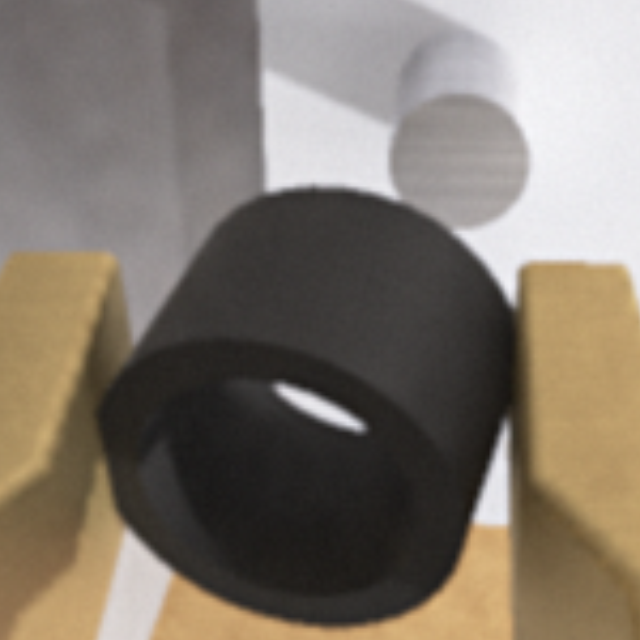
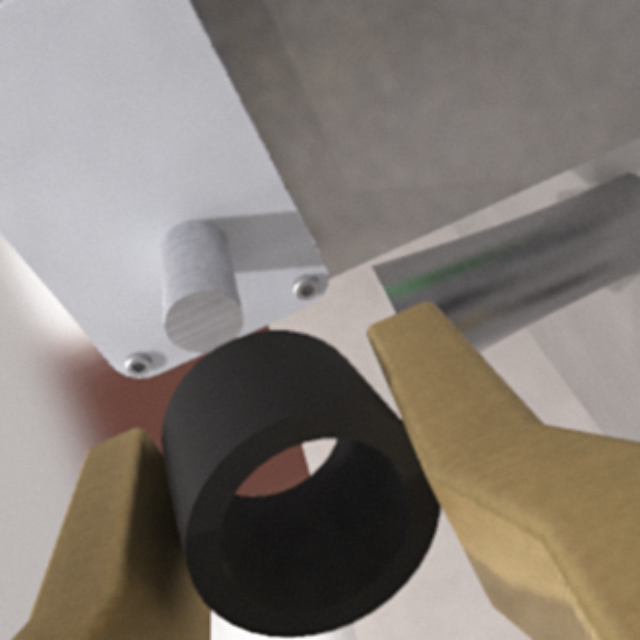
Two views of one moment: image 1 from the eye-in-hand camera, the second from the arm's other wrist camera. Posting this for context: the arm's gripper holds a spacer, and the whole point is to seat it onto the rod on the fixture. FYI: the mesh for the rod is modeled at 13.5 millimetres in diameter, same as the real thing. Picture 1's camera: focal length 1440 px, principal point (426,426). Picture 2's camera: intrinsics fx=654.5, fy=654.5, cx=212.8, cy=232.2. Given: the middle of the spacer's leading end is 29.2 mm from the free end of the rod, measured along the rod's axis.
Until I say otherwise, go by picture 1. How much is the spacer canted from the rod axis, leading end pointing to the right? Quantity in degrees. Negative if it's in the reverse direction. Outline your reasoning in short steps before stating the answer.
Leading end at (354,332)
10 mm back along its center line: (314,414)
If it were straight, that would be at (345,393)
The difference has a component of 29.4 px to the left
At about 13.87 px/mm, that's 29.4 / 13.87 = 2.1 mm
Its tail end leans asin(2.1 / 10) = 12° that way, so its leading end points to the right
So: 12
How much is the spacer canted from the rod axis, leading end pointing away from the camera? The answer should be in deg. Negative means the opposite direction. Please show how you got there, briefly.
Leading end at (354,332)
10 mm back along its center line: (314,414)
If it were straight, that would be at (345,393)
The difference has a component of 26.4 px further from the camera
At about 12.11 px/mm, that's 26.4 / 12.11 = 2.2 mm
Its tail end leans asin(2.2 / 10) = 13° that way, so its leading end points nearer to the camera
So: -13
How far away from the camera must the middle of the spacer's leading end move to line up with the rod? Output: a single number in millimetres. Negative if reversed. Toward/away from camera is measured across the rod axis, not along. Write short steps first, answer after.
Picture 1: leading end at (354,332), rod at (459,163)
Picture 2: leading end at (266,427), rod at (204,322)
Let g be the gap along the axis, d the offset away from picture 1's camera, and s the offset to the right in picture 1
s ≈ -7.8 mm
In picture 1 it looks 12.9 mm out along the axis: 0.33 g + 0.94 d + 0.08 s = 12.9
In picture 2 it looks 14.0 mm out along the axis: 0.64 g - 0.73 d + 0.24 s = 14.0
Solving: g = 29.4 mm, d = 4.1 mm
So: -4.1
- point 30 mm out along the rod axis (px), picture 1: (458,296)
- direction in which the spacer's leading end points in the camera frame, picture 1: [0.25, -0.64, 0.72]
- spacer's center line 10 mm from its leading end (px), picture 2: (290,475)
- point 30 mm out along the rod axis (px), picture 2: (223,471)
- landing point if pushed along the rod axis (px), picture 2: (237,288)
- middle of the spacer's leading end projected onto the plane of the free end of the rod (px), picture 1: (374,198)
